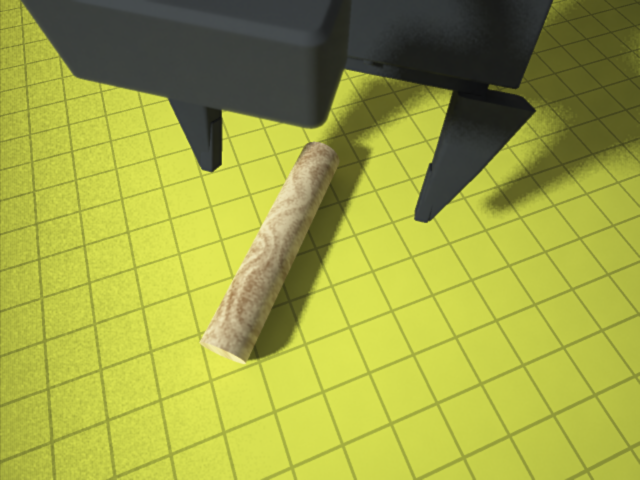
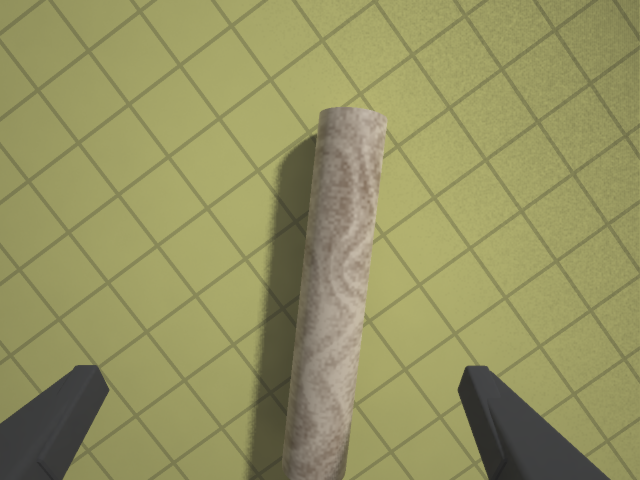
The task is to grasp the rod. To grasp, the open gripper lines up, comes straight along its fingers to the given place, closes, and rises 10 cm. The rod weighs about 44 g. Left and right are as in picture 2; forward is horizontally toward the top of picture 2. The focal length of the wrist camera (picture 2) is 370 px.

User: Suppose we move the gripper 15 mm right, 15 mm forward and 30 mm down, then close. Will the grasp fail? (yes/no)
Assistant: no

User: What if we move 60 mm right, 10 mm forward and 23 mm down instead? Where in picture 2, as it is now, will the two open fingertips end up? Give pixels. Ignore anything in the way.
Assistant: (304, 324) and (599, 324)

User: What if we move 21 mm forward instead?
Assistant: (102, 309) and (462, 310)

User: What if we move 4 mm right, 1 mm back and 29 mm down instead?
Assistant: (159, 347) and (442, 348)

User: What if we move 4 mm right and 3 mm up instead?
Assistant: (113, 382) and (479, 382)
